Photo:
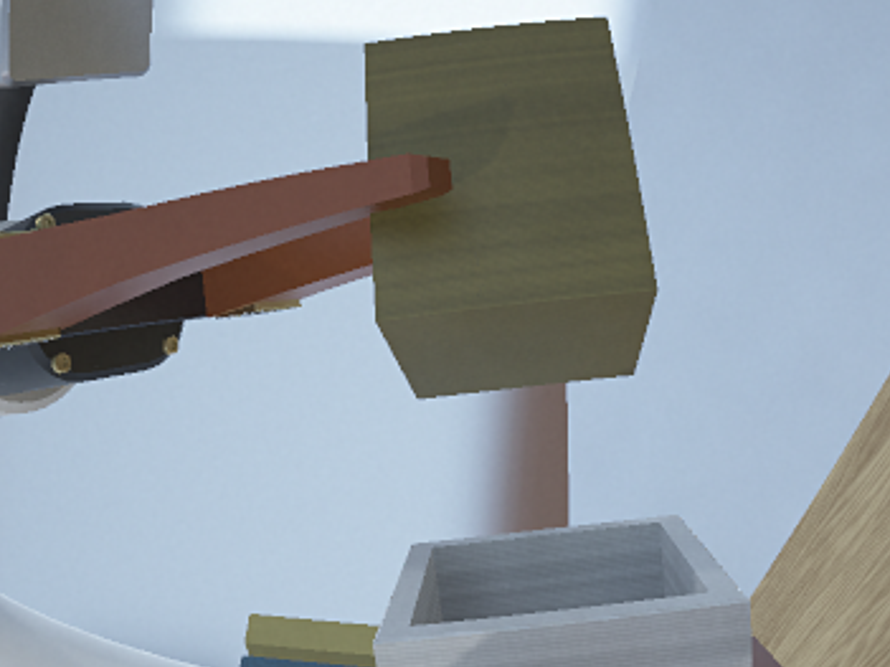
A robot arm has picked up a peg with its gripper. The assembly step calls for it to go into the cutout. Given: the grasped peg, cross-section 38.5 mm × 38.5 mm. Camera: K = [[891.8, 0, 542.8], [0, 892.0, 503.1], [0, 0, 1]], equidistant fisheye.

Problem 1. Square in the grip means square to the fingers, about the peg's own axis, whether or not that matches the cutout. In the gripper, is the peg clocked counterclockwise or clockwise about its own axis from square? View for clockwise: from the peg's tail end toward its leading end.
Counterclockwise
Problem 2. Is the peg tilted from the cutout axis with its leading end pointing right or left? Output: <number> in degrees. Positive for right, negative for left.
+0.4
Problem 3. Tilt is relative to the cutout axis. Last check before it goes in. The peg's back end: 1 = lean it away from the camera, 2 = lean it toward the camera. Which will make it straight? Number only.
2
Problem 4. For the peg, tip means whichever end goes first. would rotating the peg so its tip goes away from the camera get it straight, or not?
yes
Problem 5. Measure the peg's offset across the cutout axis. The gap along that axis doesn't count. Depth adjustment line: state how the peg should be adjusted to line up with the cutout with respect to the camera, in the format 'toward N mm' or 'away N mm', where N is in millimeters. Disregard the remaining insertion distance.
toward 12 mm
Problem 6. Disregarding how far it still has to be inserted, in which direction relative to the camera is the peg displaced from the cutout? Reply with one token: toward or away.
away
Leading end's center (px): (521, 351)
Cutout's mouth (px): (552, 567)
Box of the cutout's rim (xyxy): [409, 522, 709, 626]
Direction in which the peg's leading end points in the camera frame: [0.11, 0.98, -0.16]
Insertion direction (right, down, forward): [0.10, 0.97, 0.22]
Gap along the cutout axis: 31 mm
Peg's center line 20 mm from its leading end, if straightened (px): (508, 223)
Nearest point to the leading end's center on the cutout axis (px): (529, 354)
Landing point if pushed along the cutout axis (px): (542, 546)
